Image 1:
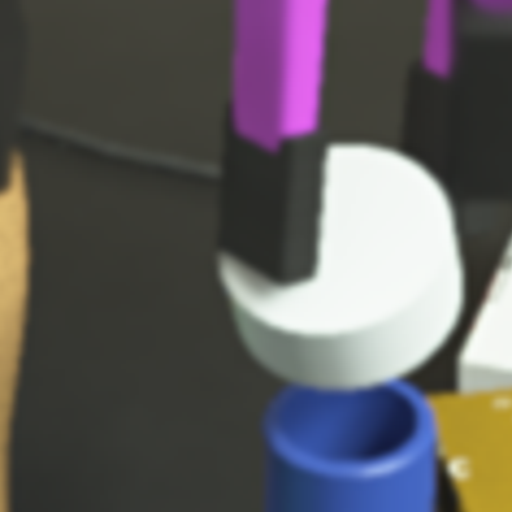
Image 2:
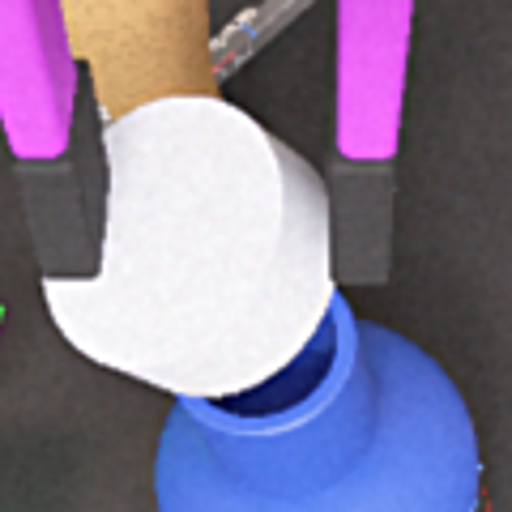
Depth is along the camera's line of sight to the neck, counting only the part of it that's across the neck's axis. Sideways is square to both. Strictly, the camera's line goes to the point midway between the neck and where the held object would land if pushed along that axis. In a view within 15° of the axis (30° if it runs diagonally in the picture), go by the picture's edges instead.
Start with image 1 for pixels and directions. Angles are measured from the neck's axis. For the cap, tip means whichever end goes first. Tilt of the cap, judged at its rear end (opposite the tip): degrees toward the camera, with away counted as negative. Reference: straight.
19°
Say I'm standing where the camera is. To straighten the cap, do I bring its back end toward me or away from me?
Away
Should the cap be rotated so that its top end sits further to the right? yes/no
yes
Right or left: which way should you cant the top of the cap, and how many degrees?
Right, 9 degrees
